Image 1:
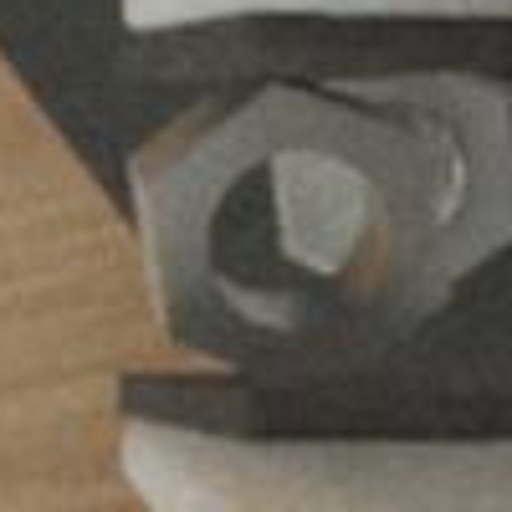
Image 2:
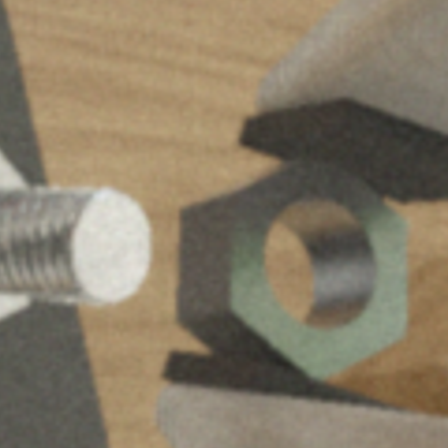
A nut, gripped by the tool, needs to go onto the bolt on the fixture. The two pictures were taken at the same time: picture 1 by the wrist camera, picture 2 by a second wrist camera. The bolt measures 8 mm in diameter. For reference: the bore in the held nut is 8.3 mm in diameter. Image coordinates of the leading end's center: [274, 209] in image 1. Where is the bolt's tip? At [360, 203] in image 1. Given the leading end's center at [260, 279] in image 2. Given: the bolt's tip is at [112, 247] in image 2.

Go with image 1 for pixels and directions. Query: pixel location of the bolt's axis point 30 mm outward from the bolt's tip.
[270, 277]

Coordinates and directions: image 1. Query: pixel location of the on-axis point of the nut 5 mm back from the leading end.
[291, 232]

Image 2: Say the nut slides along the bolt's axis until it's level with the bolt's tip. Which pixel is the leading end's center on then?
[135, 270]

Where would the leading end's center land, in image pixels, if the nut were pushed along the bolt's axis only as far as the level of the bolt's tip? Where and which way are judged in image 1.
[308, 186]

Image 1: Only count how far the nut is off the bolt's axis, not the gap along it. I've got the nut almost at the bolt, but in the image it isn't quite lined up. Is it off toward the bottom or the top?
top

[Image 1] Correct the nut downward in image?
Yes

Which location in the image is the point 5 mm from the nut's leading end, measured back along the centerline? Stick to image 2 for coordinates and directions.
[304, 268]

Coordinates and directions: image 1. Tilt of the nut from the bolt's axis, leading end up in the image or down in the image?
Up
